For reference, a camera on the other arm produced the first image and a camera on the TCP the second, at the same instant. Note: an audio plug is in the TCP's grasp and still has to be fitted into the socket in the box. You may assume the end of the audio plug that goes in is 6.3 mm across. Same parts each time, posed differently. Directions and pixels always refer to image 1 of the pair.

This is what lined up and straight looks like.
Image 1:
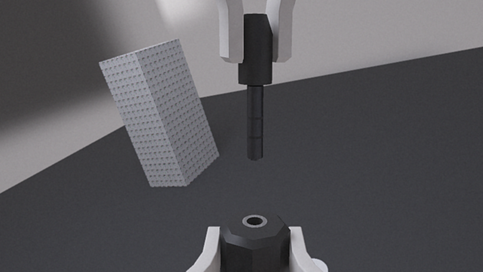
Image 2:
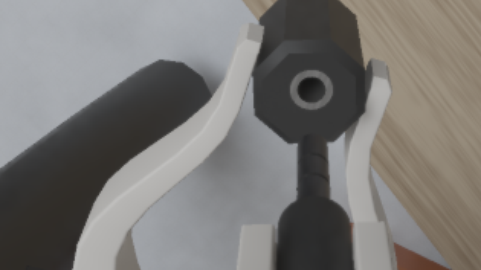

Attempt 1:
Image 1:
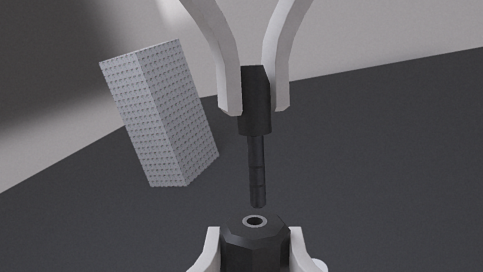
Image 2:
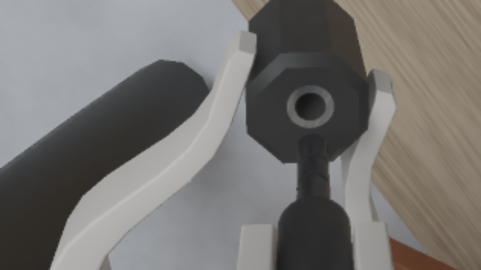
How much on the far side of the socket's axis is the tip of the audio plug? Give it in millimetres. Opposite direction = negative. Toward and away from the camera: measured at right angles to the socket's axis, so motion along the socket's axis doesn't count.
-4.0

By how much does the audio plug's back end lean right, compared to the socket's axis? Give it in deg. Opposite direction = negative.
-3

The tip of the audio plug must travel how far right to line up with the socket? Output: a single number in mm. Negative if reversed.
-1.4

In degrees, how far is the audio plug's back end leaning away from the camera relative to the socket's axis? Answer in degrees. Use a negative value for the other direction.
2

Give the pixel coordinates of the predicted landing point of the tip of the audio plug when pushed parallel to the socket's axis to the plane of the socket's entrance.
(258, 226)
